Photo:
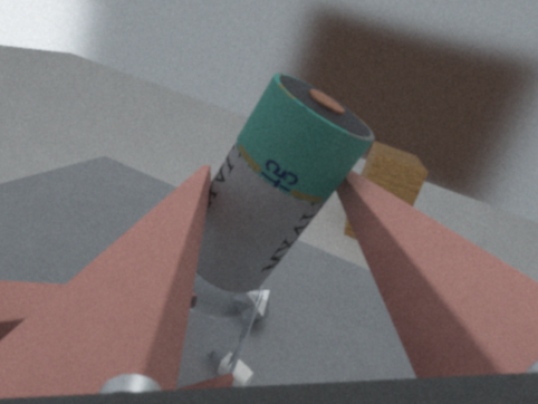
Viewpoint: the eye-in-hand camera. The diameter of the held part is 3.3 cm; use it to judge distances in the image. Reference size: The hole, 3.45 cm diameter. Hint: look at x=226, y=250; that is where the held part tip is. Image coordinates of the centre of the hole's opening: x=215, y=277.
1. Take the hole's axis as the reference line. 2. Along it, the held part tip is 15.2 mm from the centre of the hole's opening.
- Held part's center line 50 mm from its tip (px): x=304, y=135
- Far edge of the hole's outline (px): x=224, y=251
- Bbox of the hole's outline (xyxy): [168, 248, 259, 314]
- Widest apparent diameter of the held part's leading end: 97 px
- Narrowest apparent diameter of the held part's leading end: 65 px
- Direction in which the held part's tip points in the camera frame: [-0.49, 0.79, 0.37]
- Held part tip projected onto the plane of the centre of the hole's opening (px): x=214, y=286
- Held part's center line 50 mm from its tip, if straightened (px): x=271, y=115

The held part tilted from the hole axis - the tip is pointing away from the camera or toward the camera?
Away

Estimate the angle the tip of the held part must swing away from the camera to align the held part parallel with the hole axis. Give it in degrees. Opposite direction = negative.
-7

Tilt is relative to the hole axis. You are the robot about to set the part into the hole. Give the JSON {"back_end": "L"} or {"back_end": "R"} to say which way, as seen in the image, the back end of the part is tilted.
{"back_end": "R"}

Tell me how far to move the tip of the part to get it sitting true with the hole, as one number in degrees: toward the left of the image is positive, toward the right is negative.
-12°

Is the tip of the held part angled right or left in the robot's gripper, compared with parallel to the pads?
Left

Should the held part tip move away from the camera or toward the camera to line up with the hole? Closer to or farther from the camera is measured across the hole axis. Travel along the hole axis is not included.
Away
